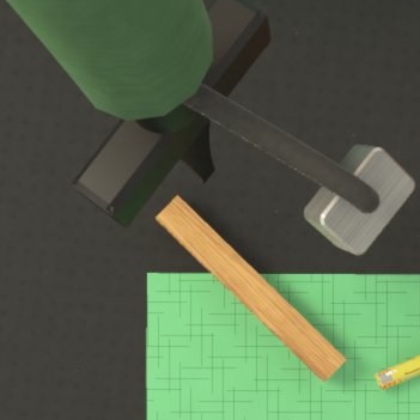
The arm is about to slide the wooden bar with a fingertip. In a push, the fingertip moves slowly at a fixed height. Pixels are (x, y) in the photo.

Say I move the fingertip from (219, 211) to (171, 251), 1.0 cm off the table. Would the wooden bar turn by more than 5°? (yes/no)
yes
